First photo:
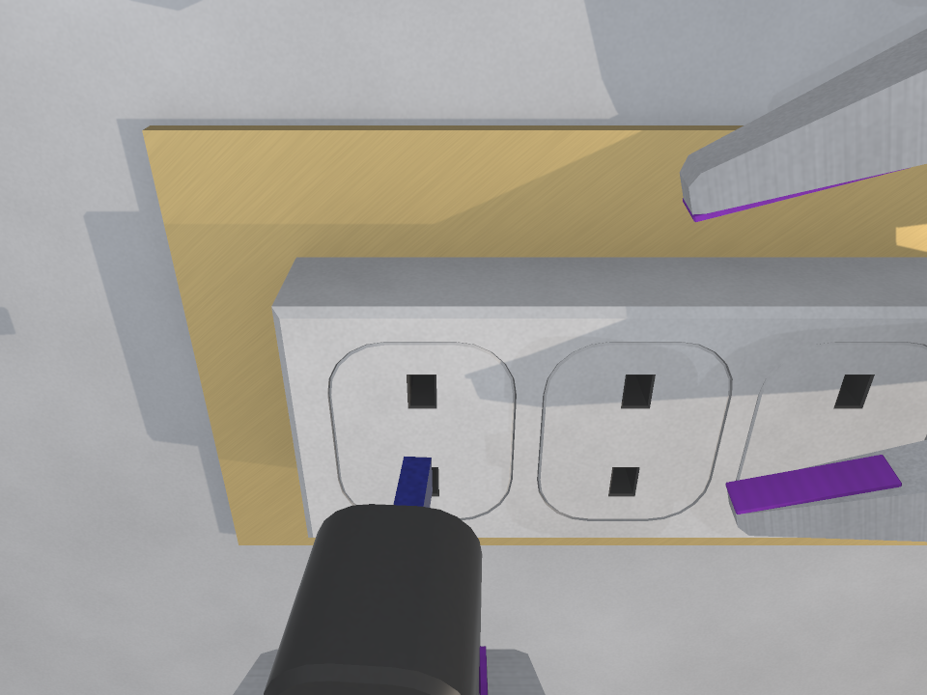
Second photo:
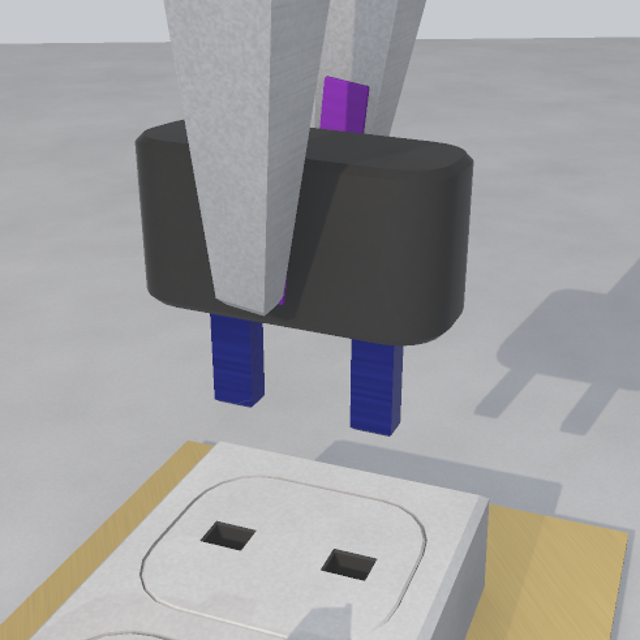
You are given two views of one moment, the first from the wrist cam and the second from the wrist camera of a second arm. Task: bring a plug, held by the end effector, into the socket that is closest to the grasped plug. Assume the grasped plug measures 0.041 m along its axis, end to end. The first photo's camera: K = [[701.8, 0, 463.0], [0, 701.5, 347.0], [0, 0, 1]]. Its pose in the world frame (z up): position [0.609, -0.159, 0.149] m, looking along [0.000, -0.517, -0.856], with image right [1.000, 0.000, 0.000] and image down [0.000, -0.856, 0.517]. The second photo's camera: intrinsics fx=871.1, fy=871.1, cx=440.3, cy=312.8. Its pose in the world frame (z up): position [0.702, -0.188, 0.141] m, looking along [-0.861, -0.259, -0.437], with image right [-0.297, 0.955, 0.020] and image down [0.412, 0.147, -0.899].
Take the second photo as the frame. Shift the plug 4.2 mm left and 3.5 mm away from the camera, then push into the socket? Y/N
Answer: No. Tilt the plug's back end 2° left and 3° towards the camera, pivoting on its leading end. Then make that move, and guide it straight in.
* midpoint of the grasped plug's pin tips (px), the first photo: (421, 526)
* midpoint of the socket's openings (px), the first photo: (423, 438)
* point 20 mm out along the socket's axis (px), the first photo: (417, 513)
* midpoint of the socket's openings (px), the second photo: (287, 549)
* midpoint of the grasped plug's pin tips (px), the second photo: (306, 413)
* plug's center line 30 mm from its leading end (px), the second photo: (304, 219)
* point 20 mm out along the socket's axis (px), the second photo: (280, 449)
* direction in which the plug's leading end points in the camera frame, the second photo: [-0.05, 0.92, 0.38]
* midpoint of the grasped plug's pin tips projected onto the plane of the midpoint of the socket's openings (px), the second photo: (314, 561)
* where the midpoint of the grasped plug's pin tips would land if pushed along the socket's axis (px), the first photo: (428, 416)
